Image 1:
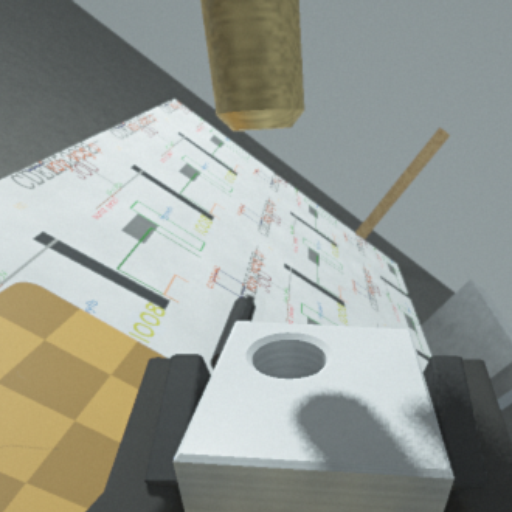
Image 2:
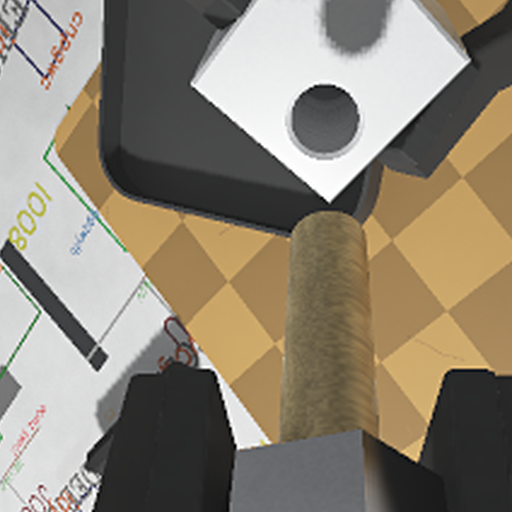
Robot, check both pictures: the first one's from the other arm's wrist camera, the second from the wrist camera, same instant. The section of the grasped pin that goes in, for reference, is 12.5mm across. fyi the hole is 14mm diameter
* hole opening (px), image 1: (289, 353)
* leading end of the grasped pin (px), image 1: (262, 129)
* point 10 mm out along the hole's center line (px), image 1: (289, 304)
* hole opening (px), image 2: (325, 121)
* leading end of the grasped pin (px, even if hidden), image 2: (328, 235)
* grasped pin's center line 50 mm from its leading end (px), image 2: (329, 504)
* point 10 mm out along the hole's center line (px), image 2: (324, 141)
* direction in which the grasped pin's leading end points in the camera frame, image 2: [0.02, -0.75, 0.66]
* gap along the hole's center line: 36.0 mm
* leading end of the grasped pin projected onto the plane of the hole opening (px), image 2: (328, 146)
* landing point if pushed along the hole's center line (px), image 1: (270, 343)
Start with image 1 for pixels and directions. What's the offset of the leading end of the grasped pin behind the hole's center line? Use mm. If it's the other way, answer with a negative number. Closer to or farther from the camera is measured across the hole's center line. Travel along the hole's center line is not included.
+3.8
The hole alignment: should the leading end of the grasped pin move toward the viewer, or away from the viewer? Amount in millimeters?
toward, 3.8 mm
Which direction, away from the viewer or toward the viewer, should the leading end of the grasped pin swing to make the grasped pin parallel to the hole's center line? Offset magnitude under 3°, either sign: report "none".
away
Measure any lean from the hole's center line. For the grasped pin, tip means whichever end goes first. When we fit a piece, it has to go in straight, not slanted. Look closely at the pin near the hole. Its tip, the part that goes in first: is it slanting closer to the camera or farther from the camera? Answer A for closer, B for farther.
A
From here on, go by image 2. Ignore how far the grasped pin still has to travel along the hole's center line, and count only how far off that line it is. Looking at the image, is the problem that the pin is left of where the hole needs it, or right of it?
It's right of it.
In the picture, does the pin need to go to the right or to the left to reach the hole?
It needs to go to the left.
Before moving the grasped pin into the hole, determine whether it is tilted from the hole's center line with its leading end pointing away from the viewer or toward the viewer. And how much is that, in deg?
toward, 7°
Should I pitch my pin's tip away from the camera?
Yes.
